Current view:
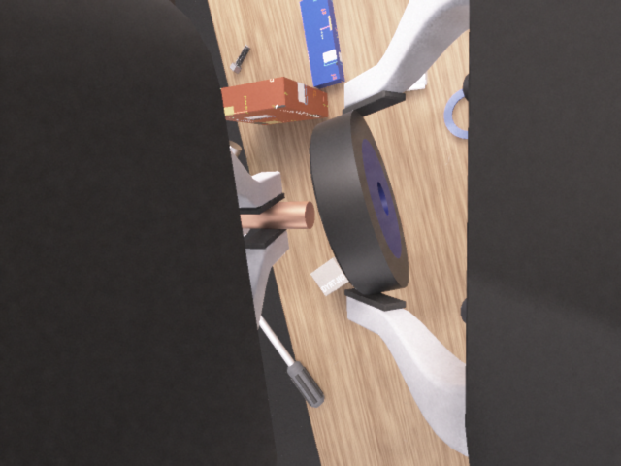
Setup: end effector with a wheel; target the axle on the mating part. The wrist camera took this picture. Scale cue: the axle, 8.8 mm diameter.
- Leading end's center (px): (346, 209)
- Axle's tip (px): (310, 215)
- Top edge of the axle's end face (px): (309, 201)
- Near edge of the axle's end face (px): (304, 215)
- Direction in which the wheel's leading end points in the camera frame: [-0.89, 0.25, 0.37]
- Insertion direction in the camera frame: [-0.93, -0.01, 0.38]
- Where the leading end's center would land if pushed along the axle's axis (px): (312, 209)
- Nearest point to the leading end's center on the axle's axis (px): (343, 214)
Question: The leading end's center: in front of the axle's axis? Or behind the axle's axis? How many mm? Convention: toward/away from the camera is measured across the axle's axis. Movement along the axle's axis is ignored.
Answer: 2.6 mm behind
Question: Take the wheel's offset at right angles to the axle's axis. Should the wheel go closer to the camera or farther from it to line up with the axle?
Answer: Closer
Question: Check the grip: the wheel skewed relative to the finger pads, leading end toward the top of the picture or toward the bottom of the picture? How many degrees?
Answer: 15° down
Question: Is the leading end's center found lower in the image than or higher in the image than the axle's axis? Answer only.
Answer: Higher
